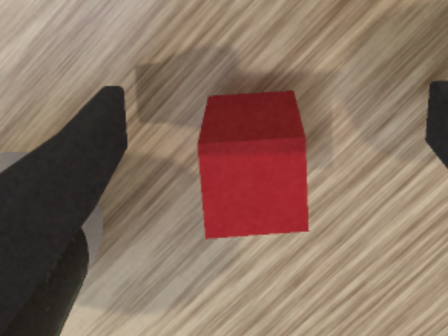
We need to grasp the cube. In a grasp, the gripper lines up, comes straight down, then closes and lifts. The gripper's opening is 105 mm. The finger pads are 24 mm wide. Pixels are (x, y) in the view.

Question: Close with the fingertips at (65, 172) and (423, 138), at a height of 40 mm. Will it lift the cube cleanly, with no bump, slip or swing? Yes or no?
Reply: No
